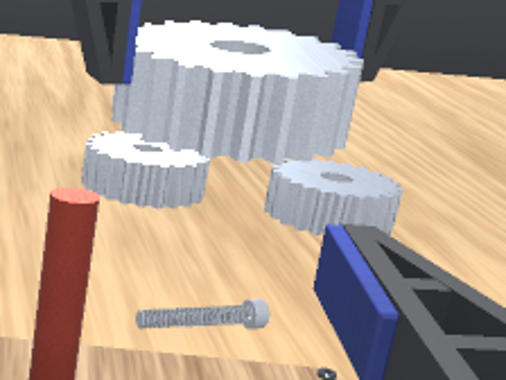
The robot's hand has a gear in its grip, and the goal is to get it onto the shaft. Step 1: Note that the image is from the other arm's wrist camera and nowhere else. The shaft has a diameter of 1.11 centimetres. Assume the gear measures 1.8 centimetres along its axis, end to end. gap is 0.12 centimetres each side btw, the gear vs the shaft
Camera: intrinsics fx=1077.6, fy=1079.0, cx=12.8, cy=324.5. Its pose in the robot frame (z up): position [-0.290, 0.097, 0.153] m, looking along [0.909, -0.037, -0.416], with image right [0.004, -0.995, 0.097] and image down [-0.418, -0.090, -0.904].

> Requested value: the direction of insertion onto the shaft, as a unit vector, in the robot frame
[0.00, 0.00, -1.00]
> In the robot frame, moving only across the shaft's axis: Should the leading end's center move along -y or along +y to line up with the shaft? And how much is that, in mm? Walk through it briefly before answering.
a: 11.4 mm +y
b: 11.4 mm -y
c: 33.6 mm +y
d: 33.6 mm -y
Move right ≈ -31.3 mm, along [-0.15, -0.99, 0.00]
Move farther from the camera ≈ -17.6 mm, along [0.99, -0.15, 0.00]
y: -31.3 × -0.99 + -17.6 × -0.15 = 33.6 mm
=> c
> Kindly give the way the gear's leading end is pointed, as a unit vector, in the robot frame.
[0.04, -0.03, -1.00]
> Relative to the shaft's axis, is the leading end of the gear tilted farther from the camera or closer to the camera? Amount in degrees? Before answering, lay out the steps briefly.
If it were straight, the gear would be seen about 77° from end-on
It's seen about 75° from end-on
Its upper end leans 77 - 75 = 2° closer to the camera, so its leading end points farther from the camera
=> 2 degrees farther
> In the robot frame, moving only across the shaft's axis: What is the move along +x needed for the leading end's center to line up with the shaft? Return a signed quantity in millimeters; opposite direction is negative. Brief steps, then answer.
Move right ≈ -31.3 mm, along [-0.15, -0.99, 0.00]
Move farther from the camera ≈ -17.6 mm, along [0.99, -0.15, 0.00]
x: -31.3 × -0.15 + -17.6 × 0.99 = -12.7 mm
=> -12.7
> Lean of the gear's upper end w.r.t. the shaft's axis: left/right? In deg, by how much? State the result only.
1 degree left
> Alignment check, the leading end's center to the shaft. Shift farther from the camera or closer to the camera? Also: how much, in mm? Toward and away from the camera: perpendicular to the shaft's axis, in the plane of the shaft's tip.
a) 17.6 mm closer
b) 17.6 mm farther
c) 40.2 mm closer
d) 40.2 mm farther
a
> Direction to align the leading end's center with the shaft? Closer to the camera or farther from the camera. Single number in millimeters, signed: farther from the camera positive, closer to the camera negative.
-17.6
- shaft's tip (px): (75, 195)
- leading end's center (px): (227, 125)
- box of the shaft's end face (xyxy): [50, 187, 99, 203]
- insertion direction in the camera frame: [-0.10, 0.90, 0.42]
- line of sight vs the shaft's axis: 73 degrees
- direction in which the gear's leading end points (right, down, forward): [-0.06, 0.89, 0.45]
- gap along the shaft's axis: 15.8 mm
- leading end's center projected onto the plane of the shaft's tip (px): (215, 192)
